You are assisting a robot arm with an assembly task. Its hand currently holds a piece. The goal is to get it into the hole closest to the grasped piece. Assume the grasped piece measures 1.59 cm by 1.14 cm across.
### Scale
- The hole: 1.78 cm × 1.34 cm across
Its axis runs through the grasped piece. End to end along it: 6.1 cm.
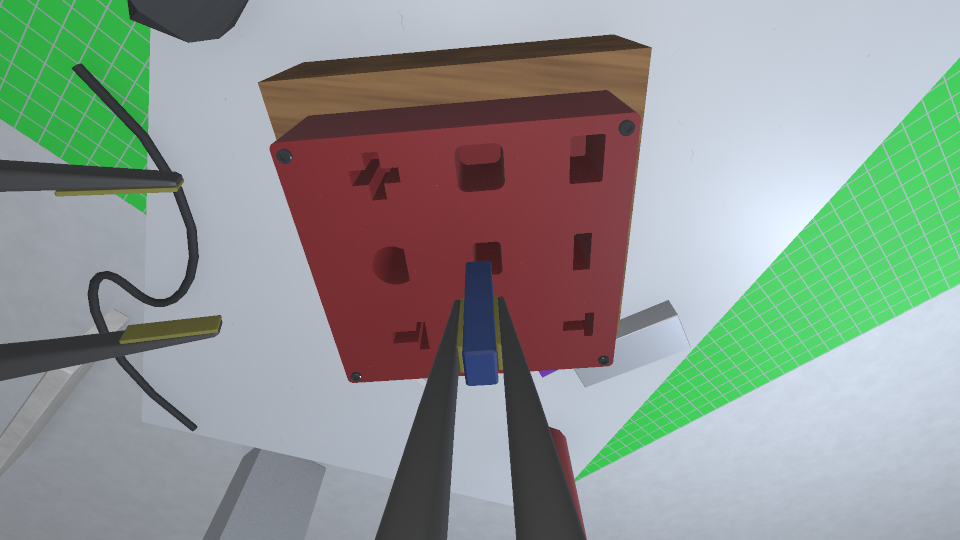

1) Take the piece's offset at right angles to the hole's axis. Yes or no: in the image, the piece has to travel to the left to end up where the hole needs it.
No
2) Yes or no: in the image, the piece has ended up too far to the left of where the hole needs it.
Yes
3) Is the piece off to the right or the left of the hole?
It's off to the left.
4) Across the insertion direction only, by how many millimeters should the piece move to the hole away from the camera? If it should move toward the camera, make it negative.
-3.7 mm
